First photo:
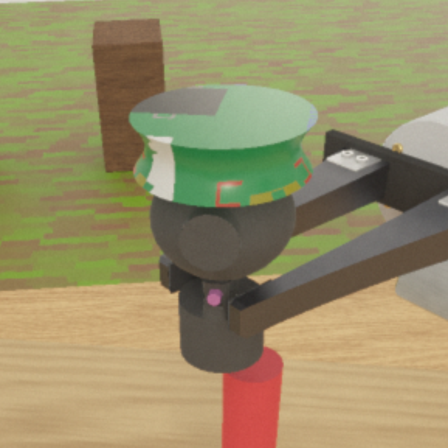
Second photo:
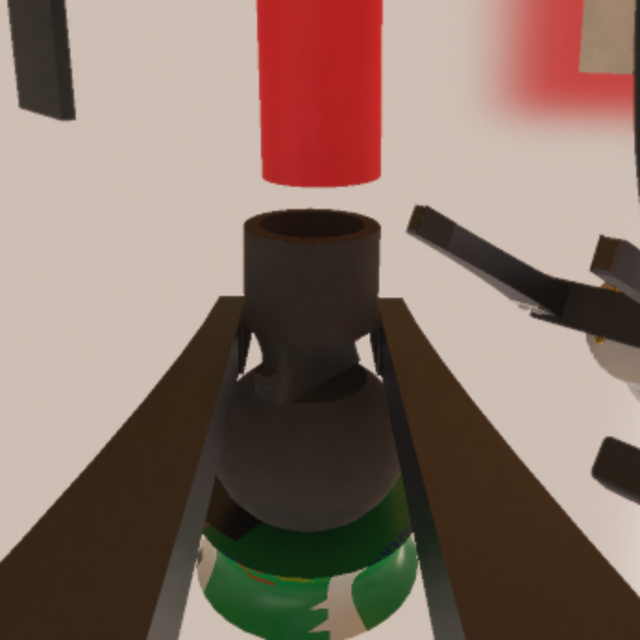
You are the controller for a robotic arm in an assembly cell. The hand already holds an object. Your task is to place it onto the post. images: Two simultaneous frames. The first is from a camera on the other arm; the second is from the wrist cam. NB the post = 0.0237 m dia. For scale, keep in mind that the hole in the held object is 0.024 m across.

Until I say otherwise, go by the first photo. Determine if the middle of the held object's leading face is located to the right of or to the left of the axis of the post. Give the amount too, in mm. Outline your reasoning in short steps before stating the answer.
Leading end at (221, 347), post at (253, 363)
Gap along the axis ≈ 14.0 mm
Pushed straight on, it lands at (221, 376)
Its miss has a component of 31.1 px left
Scale that way ≈ 2.58 px/mm
Offset = 31.1 / 2.58 = 12.1 mm
=> 12.1 mm left
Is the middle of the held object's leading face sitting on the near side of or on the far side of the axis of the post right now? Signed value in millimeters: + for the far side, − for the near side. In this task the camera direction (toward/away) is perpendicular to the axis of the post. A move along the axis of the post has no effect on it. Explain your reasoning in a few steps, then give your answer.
The first photo: leading end at (221, 347), post at (253, 363)
The second photo: leading end at (312, 223), post at (321, 175)
Let g be the gap along the axis, d the offset away from the first photo's camera, and s the offset to the right in the first photo
s ≈ -12.1 mm
In the first photo it looks 5.0 mm out along the axis: 0.77 g + 0.64 d + 0.02 s = 5.0
In the second photo it looks -2.2 mm across the axis (right is positive): -0.72 d + 0.7 s = -2.2
Solving: g = 14.0 mm, d = -8.7 mm
=> -8.7
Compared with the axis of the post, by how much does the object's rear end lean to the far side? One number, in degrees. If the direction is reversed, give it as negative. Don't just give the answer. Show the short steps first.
If it were straight, the object would be seen about 52° from end-on
It's seen about 53° from end-on
Its rear end leans 53 - 52 = 1° to the far side, so its leading end points to the near side
=> +1
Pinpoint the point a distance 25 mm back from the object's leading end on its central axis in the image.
(222, 289)
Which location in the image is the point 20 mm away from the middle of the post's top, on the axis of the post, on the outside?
(255, 321)
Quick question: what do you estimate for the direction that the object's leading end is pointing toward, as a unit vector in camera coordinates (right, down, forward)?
[0.02, 0.76, 0.64]
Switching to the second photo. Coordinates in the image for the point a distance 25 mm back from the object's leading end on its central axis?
(310, 327)
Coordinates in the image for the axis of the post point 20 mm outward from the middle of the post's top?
(322, 270)
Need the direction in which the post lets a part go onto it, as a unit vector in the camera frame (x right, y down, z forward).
[-0.01, -0.97, -0.22]
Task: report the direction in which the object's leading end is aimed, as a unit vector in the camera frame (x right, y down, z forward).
[0.02, -0.98, -0.21]
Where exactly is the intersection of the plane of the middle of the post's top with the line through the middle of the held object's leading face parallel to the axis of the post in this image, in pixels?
(311, 162)
